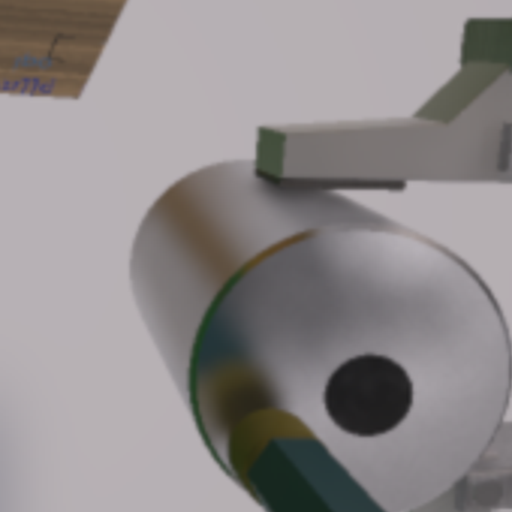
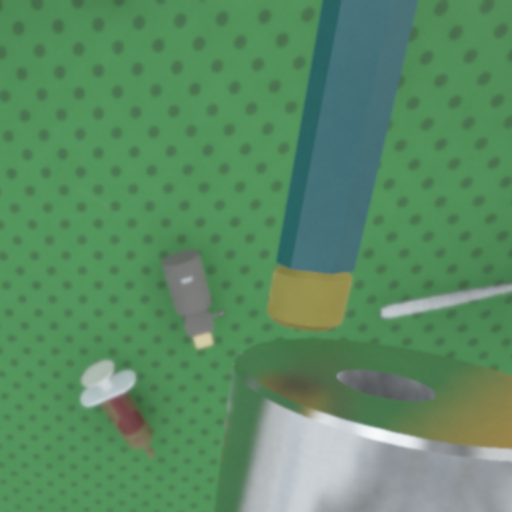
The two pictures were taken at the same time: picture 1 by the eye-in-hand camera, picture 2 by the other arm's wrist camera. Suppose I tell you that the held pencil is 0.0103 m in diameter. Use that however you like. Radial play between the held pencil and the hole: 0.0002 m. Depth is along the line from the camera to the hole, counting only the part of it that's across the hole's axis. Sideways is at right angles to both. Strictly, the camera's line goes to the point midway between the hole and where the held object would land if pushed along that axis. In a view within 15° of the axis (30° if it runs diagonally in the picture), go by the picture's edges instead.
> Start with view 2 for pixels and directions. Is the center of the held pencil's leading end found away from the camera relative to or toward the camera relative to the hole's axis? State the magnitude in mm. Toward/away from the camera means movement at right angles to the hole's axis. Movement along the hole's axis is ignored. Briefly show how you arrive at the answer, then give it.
View 2: leading end at (302, 322), hole at (384, 384)
View 1: leading end at (267, 445), hole at (368, 395)
Let g be the gap along the axis, d the offset away from view 2's camera, and s the offset to the right in view 2
s ≈ -11.2 mm
In view 2 it looks 6.8 mm out along the axis: 0.96 g + 0.3 d + 0.02 s = 6.8
In view 1 it looks -3.1 mm out along the axis: 0.45 g - 0.87 d - 0.19 s = -3.1
Solving: g = 4.7 mm, d = 8.4 mm
=> Away, 8.4 mm
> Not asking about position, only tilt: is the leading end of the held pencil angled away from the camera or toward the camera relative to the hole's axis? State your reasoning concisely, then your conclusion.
Leading end at (302, 322)
30 mm back along its center line: (347, 103)
If it were straight, that would be at (339, 106)
The difference has a component of 2.2 px toward the camera
At about 1.36 px/mm, that's 2.2 / 1.36 = 1.6 mm
Its tail end leans asin(1.6 / 30) = 3° that way, so its leading end points away from the camera
=> Away
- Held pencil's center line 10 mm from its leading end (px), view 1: (295, 480)
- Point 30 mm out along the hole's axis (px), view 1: (475, 502)
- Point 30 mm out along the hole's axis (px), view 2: (442, 132)
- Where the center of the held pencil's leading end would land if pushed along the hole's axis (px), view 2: (296, 351)
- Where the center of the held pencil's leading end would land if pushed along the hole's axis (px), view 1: (258, 431)
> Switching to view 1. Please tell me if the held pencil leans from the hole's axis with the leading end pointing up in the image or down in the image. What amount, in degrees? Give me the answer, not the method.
0°
